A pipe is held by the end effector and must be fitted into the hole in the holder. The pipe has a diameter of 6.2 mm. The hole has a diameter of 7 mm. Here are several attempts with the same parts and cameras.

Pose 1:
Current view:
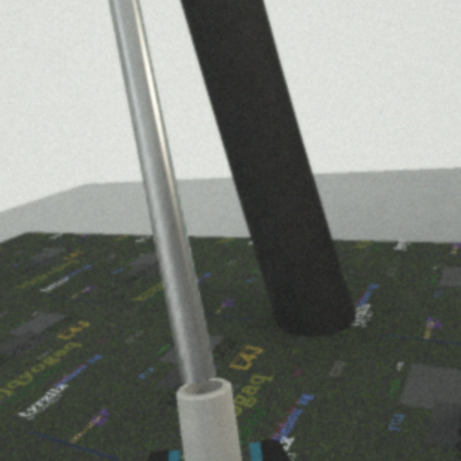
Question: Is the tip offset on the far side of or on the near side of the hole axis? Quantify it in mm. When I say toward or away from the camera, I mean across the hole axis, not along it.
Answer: near side, 1.2 mm
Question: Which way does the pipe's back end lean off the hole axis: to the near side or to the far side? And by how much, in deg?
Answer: far side, 1°
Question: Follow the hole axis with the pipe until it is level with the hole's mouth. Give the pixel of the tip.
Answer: (200,389)
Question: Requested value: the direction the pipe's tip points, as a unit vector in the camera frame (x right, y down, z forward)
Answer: [0.21, 0.96, -0.19]

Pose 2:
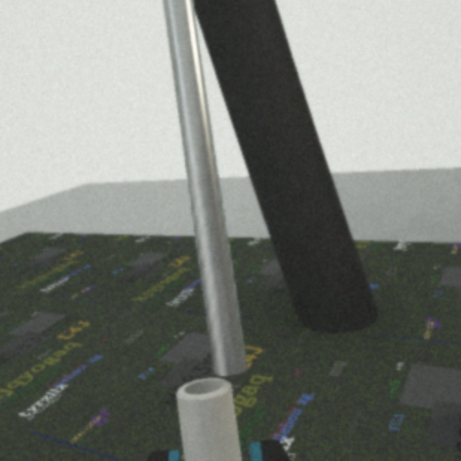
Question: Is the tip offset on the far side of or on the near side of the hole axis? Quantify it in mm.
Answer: far side, 2.4 mm
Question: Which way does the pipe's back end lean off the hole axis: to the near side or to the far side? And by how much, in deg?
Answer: 0°
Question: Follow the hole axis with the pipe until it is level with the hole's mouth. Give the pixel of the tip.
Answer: (231,378)
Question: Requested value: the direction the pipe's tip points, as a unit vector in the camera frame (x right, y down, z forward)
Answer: [0.14, 0.98, -0.17]

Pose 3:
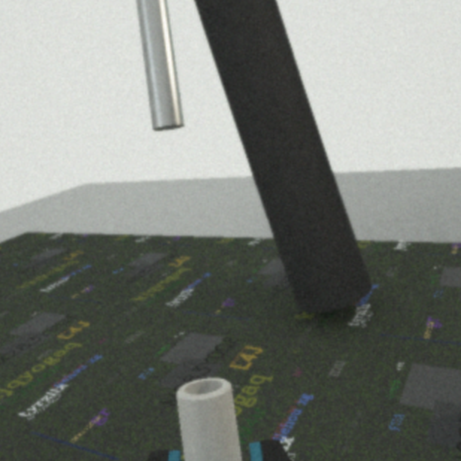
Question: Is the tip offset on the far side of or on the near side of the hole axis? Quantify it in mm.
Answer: 0.0 mm
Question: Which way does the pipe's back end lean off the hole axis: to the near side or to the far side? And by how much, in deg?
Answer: 0°
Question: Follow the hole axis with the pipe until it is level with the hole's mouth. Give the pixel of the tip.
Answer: (203,387)
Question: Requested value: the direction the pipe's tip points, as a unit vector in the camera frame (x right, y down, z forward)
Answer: [0.14, 0.98, -0.17]

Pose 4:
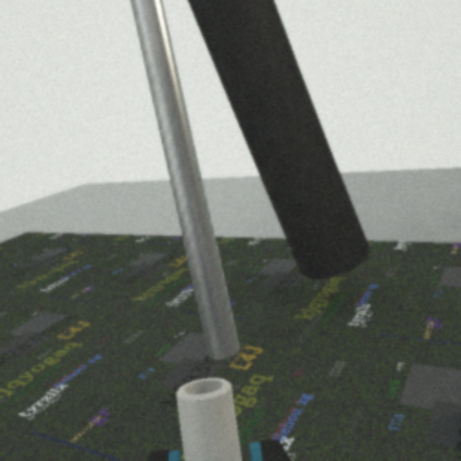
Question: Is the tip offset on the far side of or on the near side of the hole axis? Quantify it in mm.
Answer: far side, 8.1 mm
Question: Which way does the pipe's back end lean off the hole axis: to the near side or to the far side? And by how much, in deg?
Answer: near side, 9°
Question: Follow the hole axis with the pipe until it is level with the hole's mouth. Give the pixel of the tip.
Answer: (226,369)
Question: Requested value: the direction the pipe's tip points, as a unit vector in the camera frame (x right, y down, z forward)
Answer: [0.22, 0.98, -0.01]

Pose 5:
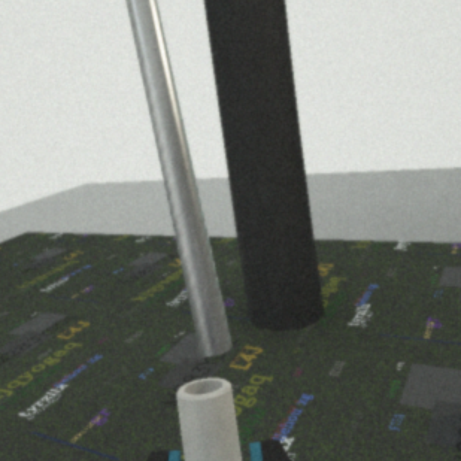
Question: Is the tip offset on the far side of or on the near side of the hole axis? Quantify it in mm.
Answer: far side, 5.0 mm
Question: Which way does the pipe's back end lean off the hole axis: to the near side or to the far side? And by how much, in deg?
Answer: near side, 4°
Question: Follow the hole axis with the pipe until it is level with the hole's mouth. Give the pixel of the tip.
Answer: (219,375)
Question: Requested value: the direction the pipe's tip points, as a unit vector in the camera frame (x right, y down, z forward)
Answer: [0.21, 0.97, -0.09]

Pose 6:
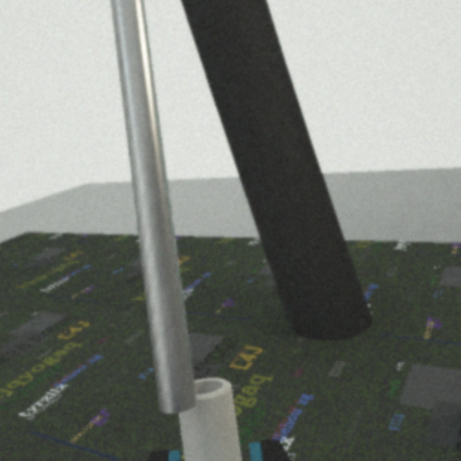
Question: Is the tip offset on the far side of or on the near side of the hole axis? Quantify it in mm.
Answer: near side, 7.3 mm
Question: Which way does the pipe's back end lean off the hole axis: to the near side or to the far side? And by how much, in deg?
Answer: 0°
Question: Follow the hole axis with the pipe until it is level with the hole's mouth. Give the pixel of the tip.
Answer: (178,406)
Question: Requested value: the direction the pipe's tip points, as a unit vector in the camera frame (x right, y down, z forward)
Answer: [0.14, 0.98, -0.17]

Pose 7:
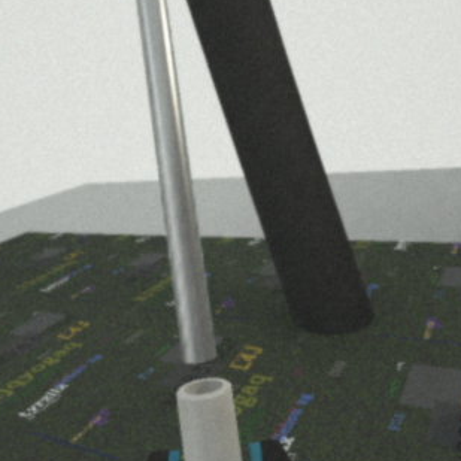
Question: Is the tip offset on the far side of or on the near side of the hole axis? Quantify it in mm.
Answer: 0.0 mm
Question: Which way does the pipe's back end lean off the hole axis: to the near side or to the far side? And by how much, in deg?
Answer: 0°
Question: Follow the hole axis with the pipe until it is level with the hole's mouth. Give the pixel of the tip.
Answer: (203,387)
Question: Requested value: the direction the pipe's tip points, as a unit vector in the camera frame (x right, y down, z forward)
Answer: [0.14, 0.98, -0.17]
